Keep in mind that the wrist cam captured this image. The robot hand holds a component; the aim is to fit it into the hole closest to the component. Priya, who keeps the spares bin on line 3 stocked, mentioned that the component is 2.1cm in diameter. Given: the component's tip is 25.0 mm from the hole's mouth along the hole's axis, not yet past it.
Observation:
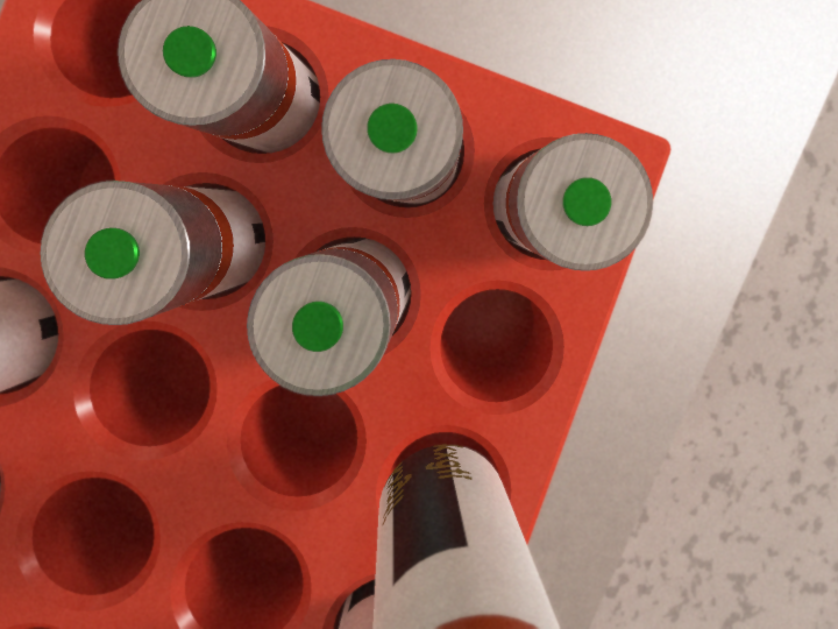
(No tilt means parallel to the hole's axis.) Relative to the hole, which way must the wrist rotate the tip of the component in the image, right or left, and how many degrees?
Right, 4 degrees

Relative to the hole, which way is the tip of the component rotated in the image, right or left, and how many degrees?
Left, 4 degrees

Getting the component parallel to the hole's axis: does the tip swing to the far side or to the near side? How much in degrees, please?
0°

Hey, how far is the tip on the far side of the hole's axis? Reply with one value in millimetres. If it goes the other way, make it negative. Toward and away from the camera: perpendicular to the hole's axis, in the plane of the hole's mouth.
-7.8

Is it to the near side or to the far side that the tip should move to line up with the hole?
far side

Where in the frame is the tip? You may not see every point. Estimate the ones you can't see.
[443, 507]

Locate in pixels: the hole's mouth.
[444, 492]

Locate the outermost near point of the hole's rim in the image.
[444, 435]

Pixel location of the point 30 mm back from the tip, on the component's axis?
[460, 611]

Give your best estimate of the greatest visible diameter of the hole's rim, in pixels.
117 px

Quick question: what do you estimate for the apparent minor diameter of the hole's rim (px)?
113 px

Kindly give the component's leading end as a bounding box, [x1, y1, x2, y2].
[379, 444, 505, 570]

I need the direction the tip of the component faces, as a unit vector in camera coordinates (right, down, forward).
[-0.15, 0.00, 0.99]

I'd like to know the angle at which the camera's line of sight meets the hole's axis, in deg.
22°

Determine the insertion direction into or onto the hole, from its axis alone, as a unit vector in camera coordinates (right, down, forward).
[-0.07, 0.00, 1.00]

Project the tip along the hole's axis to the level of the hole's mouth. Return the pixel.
[443, 453]

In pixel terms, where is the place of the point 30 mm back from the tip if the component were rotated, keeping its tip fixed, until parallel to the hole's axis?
[441, 612]
